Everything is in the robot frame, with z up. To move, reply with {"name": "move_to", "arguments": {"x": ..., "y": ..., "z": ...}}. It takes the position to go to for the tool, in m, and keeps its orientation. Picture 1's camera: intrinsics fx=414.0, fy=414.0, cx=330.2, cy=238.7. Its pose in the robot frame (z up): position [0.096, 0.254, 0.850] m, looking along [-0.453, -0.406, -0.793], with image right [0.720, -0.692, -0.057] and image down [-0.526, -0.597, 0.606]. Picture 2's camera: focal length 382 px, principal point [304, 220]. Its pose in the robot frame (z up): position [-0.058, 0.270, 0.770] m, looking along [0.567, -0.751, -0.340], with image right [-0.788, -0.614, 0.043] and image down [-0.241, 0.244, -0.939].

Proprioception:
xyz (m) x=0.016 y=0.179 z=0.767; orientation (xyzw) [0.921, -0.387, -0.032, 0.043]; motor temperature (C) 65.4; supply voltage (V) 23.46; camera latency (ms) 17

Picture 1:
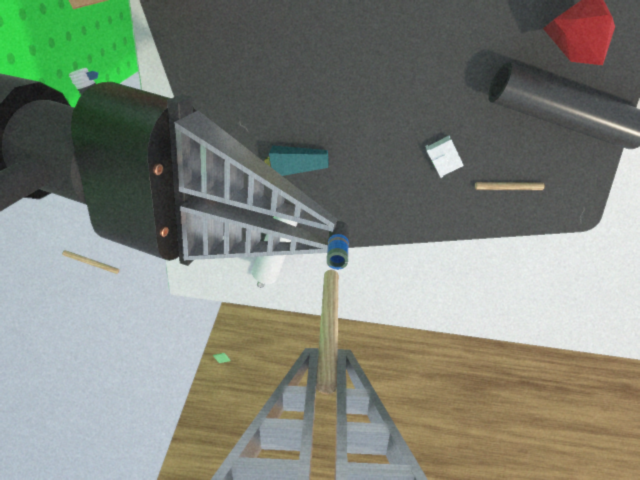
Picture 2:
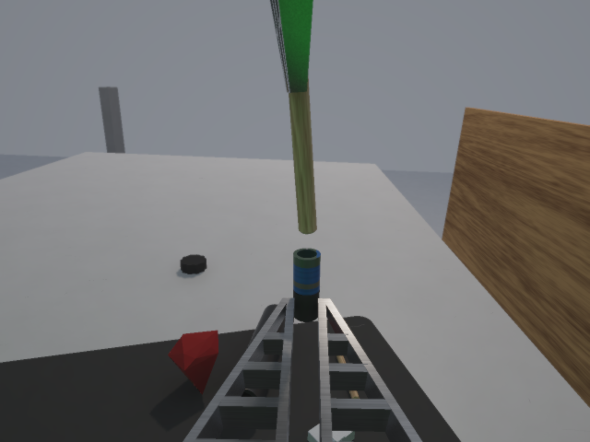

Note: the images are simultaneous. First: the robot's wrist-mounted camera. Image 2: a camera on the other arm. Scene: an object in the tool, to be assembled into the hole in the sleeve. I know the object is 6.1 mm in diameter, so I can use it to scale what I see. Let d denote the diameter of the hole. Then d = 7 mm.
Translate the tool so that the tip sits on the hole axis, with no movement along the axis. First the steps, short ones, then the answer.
Now at x=0.016 y=0.179 z=0.767
Move by x=0.001 y=-0.002 z=0.000
x: 0.016 + 0.001 = 0.017
y: 0.179 - 0.002 = 0.177
z: 0.767 + 0.000 = 0.767
=> {"name": "move_to", "arguments": {"x": 0.017, "y": 0.177, "z": 0.767}}
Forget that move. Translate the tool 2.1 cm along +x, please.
{"name": "move_to", "arguments": {"x": 0.037, "y": 0.179, "z": 0.767}}
